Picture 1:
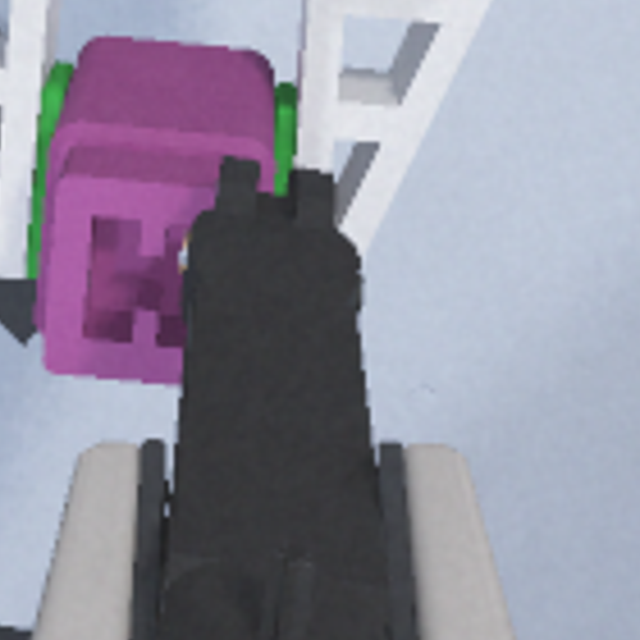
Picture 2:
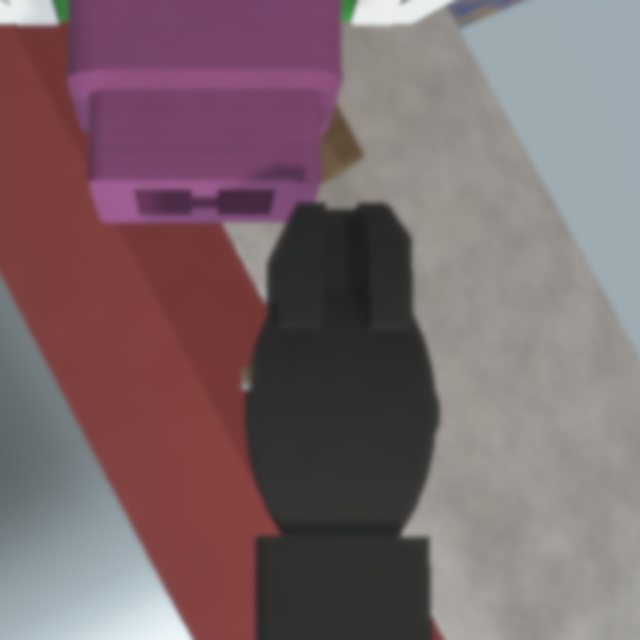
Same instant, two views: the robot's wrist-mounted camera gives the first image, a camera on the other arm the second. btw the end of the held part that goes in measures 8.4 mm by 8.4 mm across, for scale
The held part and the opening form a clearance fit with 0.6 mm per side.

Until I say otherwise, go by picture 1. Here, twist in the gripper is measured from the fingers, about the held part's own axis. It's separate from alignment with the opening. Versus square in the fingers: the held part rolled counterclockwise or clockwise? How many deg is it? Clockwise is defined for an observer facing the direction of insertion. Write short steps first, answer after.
Across its tip, its midline runs from [231, 200] to [307, 213]
Square in the fingers, that would run from [230, 206] to [308, 207]
So it's rolled about 9° clockwise
Final answer: Clockwise, 9°
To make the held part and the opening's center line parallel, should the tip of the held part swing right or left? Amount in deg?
0°
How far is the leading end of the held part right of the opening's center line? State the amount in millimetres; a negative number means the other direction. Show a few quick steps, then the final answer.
Tip at [269, 206], opening at [149, 283]
Gap along the axis ≈ 2.2 mm
Pushed straight in, it lands at [269, 195]
Its miss has a component of 113.3 px right
Scale that way ≈ 13.01 px/mm
Offset = 113.3 / 13.01 = 8.7 mm
Final answer: 8.7
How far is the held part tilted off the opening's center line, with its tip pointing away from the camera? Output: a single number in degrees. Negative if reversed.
2
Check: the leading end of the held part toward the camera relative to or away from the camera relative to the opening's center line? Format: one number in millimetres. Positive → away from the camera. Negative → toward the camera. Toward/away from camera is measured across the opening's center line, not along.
-7.6
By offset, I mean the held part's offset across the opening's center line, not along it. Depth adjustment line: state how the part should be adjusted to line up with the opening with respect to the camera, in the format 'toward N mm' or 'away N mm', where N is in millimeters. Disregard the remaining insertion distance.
away 7.6 mm
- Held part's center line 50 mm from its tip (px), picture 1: [273, 606]
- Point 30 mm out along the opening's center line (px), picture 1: [115, 513]
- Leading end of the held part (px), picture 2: [336, 212]
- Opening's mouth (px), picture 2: [204, 202]
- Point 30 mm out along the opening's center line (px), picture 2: [204, 638]
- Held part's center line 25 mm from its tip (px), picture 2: [341, 600]
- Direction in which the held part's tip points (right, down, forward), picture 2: [0.00, -0.98, 0.19]
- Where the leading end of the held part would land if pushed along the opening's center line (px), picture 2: [335, 180]
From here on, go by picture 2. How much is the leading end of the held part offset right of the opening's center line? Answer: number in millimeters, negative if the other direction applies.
8.9
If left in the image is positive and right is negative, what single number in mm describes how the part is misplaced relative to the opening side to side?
-8.9 mm
